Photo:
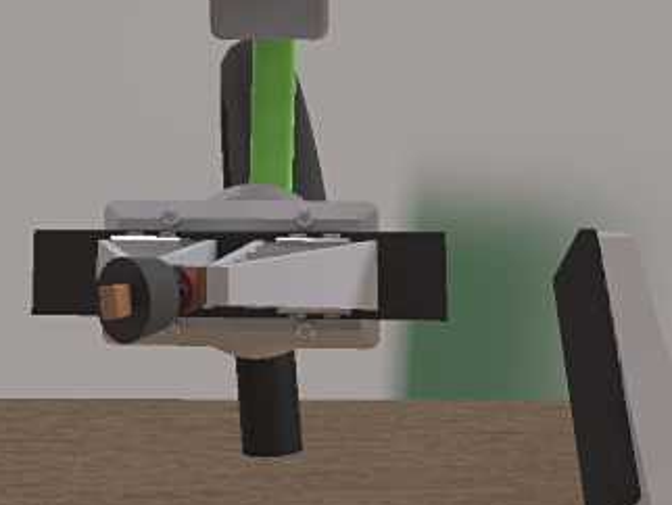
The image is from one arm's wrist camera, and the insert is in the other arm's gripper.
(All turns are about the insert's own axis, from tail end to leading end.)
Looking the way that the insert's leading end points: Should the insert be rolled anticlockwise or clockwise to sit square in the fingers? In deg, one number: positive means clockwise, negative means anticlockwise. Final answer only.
-6.5
